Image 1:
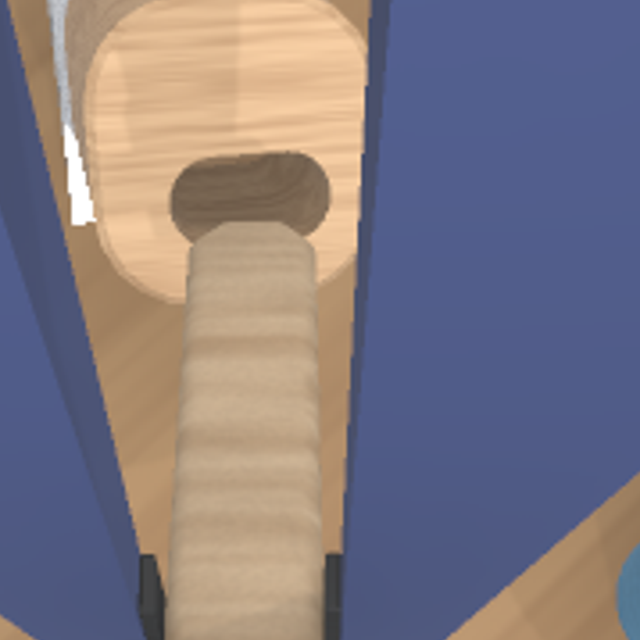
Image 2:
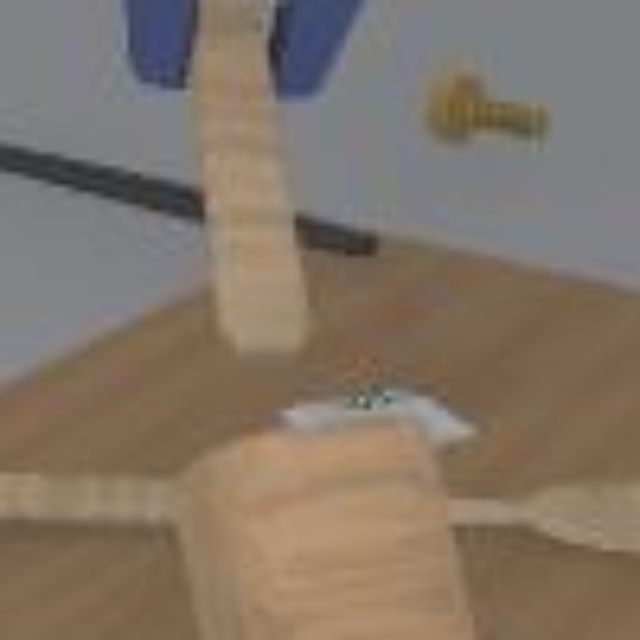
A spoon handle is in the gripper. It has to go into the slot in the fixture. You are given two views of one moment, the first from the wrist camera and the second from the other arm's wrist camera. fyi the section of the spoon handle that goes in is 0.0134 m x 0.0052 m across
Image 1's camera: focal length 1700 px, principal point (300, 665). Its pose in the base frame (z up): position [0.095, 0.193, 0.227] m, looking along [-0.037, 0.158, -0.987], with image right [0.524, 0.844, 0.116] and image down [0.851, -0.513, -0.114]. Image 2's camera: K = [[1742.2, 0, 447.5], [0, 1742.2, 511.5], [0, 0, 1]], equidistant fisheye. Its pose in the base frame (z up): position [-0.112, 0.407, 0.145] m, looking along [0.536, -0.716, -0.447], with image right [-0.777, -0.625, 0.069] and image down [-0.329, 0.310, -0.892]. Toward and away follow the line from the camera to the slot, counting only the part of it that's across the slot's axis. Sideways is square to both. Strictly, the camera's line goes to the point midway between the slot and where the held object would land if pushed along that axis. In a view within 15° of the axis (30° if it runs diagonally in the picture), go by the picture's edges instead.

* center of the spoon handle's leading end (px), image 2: (269, 355)
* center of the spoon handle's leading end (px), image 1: (252, 235)
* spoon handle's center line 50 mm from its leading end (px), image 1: (245, 565)
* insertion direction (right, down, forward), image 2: [0.22, 0.97, -0.13]
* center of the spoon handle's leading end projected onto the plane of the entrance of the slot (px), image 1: (233, 195)
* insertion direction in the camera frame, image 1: [-0.17, -0.51, 0.84]
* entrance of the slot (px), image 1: (250, 200)
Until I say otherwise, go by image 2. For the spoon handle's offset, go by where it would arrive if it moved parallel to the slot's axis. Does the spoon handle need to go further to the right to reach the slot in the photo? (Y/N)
N
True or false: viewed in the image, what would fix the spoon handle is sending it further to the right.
False
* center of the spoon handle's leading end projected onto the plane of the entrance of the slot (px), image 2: (291, 458)
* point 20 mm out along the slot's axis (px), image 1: (278, 254)
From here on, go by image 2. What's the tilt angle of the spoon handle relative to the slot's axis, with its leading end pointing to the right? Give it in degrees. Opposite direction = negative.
-3
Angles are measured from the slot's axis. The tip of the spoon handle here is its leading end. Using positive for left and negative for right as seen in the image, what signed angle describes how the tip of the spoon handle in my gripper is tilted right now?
3°
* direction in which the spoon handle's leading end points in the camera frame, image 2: [0.17, 0.88, -0.44]
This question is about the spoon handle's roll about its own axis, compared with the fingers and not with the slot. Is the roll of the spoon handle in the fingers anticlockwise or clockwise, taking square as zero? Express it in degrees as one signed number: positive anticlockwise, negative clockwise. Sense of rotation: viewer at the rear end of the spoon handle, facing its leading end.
0
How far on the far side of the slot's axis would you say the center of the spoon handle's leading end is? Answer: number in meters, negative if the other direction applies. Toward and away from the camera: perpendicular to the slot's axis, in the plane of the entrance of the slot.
0.0000
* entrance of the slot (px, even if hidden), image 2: (276, 461)
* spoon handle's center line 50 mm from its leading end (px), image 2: (232, 89)
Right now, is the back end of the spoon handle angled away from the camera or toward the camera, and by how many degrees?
Away from the camera, 19 degrees
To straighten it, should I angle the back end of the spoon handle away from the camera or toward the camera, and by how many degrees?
Toward the camera, 19 degrees
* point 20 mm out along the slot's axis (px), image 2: (247, 325)
